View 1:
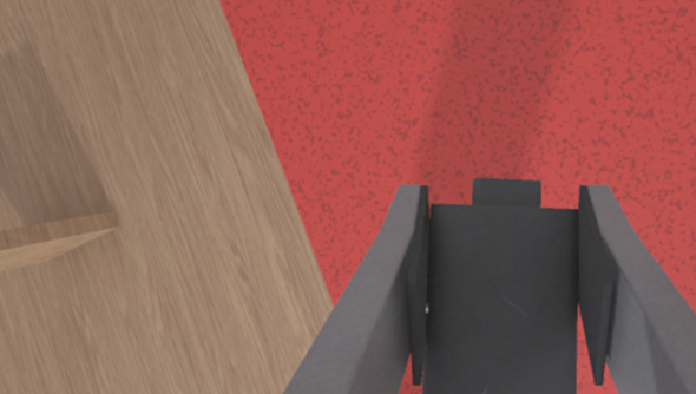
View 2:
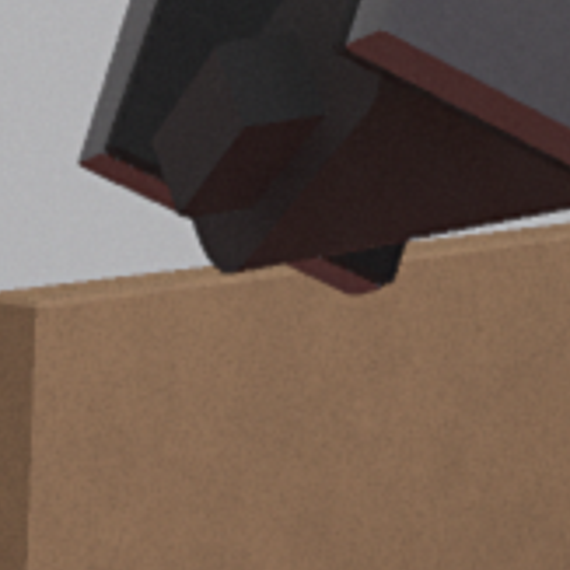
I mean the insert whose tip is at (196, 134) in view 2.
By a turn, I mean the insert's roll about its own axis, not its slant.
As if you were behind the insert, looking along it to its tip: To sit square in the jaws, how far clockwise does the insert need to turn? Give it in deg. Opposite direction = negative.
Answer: -17
